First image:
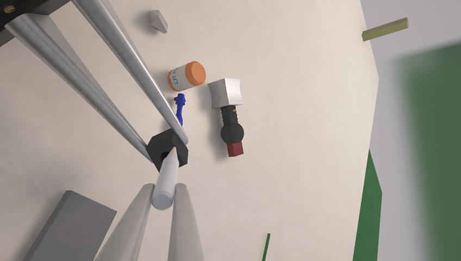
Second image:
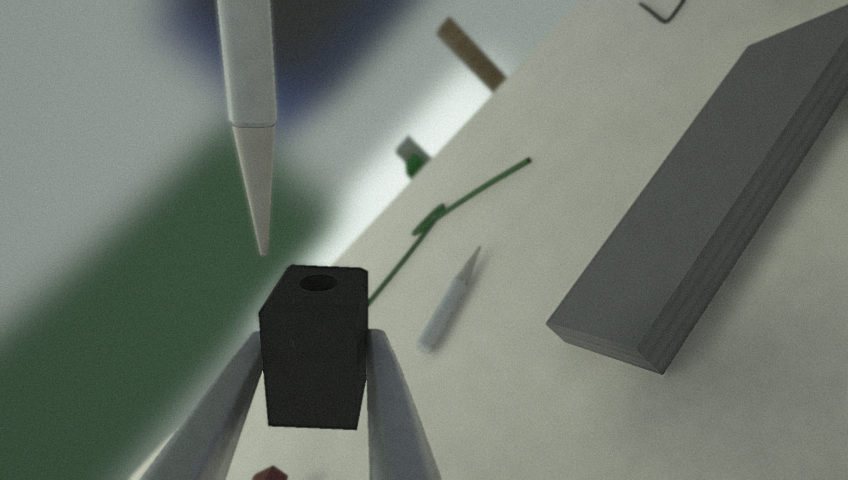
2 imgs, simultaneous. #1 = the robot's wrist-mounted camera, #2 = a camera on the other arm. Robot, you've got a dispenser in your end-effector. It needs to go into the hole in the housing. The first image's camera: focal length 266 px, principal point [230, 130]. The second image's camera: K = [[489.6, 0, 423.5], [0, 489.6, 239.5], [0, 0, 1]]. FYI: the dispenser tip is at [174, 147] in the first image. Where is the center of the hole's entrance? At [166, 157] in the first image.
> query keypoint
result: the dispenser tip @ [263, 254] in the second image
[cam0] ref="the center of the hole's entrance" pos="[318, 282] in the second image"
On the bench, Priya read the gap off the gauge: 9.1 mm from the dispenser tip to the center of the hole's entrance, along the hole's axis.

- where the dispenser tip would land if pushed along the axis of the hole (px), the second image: [267, 293]
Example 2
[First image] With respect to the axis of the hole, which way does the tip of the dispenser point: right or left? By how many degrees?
0°
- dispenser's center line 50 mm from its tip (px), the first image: [166, 181]
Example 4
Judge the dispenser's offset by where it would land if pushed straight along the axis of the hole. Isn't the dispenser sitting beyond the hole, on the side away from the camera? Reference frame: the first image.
No
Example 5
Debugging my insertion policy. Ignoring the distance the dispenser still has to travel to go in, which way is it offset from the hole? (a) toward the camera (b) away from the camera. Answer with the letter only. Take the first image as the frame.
a
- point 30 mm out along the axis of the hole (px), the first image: [161, 175]
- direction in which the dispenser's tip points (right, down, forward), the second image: [-0.05, 0.93, 0.37]
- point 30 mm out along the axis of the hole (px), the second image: [314, 150]
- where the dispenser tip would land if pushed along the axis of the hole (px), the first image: [175, 143]
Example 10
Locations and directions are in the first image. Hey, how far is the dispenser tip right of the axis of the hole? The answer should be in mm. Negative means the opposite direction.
3.5
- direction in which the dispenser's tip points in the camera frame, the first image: [-0.13, -0.25, 0.96]
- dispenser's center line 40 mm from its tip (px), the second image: [247, 47]
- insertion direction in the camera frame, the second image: [-0.05, 0.93, 0.37]
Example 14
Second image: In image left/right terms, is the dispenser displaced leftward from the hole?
Yes
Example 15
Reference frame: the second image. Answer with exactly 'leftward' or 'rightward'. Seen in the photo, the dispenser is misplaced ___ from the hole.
leftward
